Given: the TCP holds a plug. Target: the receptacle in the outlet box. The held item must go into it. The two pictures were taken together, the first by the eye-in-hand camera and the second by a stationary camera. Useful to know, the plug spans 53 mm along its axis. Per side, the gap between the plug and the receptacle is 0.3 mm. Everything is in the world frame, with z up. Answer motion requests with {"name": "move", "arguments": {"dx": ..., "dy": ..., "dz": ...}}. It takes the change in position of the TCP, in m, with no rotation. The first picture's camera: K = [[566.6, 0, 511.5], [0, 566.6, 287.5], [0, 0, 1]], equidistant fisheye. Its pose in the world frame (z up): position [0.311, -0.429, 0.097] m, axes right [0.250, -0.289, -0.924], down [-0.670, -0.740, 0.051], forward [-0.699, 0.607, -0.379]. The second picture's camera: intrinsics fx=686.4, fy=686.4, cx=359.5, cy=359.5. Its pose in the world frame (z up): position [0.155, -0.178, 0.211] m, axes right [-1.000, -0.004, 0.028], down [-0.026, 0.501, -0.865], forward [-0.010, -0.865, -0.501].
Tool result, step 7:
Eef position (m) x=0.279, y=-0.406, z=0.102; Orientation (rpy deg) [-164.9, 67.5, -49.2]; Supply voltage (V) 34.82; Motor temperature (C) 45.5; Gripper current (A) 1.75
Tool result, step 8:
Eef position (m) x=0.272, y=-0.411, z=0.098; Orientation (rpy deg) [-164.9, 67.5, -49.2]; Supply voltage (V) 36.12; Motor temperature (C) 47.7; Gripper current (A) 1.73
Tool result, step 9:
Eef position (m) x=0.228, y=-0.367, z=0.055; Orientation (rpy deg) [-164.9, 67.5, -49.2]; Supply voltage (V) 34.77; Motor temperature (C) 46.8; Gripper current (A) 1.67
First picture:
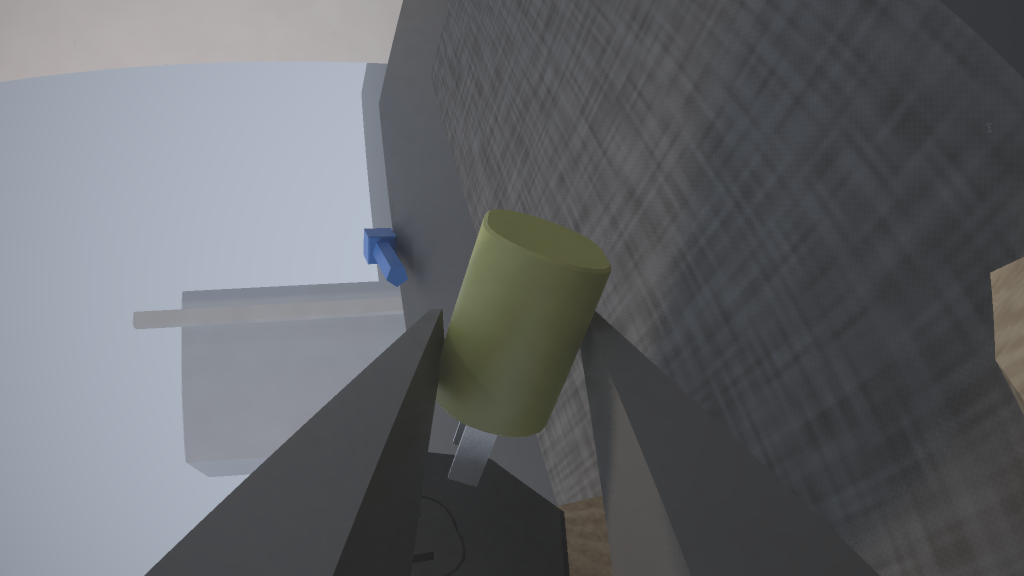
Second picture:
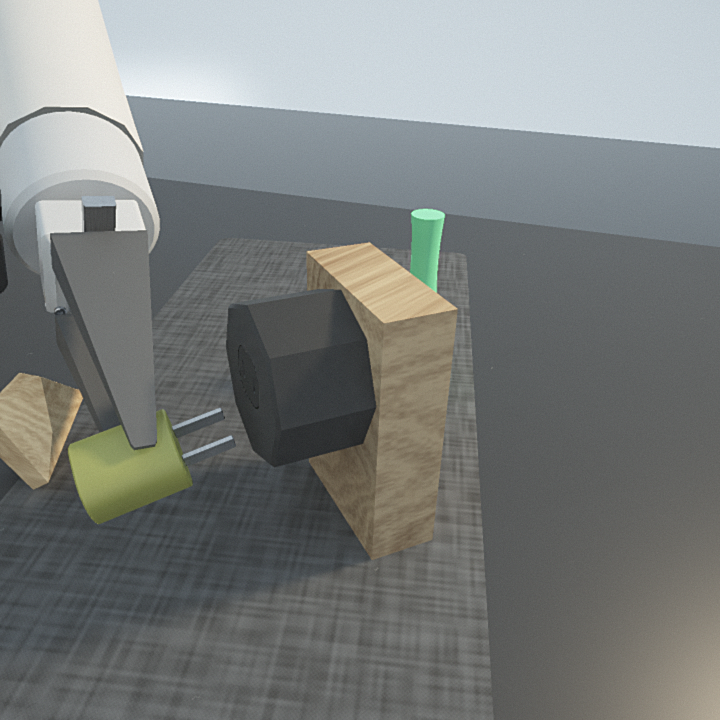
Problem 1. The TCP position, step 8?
x=0.272, y=-0.411, z=0.098
